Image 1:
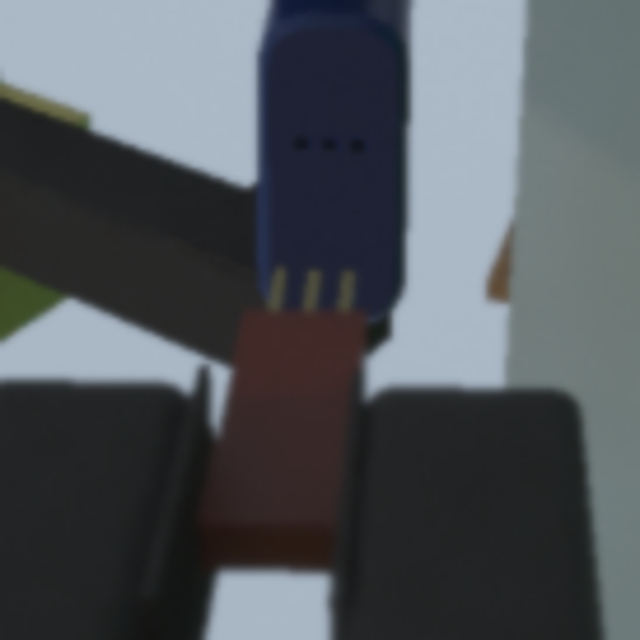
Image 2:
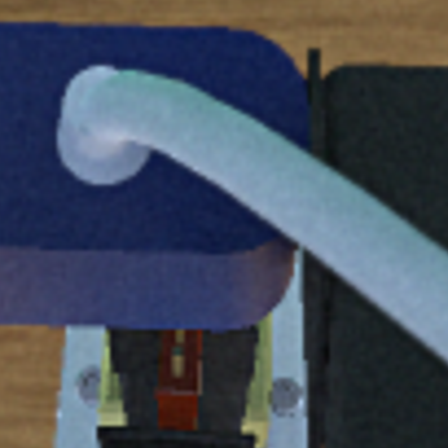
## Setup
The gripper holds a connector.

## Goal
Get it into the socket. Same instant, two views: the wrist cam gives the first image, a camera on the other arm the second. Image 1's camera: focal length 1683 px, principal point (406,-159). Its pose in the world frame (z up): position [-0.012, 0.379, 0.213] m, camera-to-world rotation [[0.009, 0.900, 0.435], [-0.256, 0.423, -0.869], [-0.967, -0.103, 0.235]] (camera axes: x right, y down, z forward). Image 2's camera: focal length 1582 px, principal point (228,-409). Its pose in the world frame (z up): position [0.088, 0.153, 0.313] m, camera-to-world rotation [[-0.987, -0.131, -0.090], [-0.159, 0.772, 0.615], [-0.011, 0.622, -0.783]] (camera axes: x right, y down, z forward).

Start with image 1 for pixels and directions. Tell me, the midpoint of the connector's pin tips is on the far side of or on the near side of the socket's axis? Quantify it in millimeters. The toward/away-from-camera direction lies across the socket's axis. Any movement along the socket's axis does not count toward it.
Near side, 3.8 mm

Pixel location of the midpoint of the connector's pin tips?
(314,274)

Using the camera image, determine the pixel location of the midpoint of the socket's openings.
(330,145)

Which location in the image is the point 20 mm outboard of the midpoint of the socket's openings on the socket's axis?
(317,265)

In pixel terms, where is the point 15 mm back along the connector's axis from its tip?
(295,400)

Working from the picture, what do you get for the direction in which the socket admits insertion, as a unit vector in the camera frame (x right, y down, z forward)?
[0.01, -0.30, 0.95]

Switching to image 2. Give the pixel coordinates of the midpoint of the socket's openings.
(120,229)

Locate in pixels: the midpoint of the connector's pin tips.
(179,319)

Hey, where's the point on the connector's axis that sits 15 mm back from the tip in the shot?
(180,362)

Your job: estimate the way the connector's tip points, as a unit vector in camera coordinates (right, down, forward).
[0.02, -0.63, -0.78]

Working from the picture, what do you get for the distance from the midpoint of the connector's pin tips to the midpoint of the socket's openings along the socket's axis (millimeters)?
27.4 mm

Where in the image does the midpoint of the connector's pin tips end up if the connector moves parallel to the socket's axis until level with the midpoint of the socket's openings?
(173,227)

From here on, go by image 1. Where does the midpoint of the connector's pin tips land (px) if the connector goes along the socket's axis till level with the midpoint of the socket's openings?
(333,107)

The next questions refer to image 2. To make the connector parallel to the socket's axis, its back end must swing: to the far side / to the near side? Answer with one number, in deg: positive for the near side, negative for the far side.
-1
